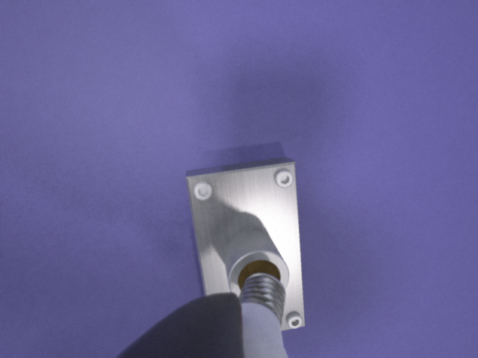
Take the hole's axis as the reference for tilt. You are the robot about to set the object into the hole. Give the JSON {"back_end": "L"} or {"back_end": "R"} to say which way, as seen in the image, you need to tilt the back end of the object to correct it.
{"back_end": "R"}
